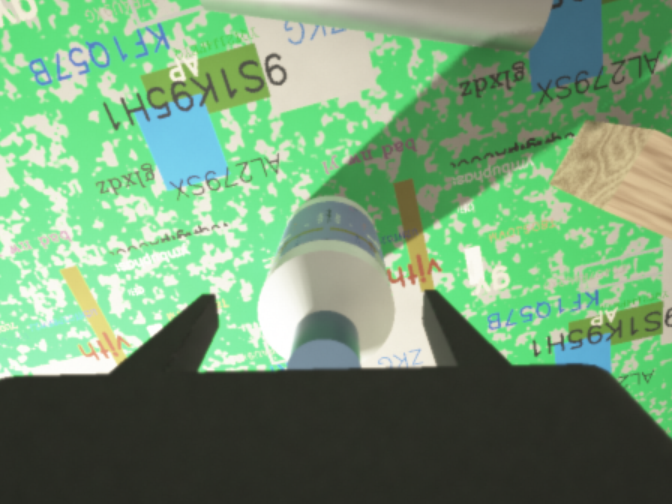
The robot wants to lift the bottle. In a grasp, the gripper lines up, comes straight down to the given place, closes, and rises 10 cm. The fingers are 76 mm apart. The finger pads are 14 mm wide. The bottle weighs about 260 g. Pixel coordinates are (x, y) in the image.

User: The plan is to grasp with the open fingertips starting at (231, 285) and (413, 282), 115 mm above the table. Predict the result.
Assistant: It slips out as the fingers close.
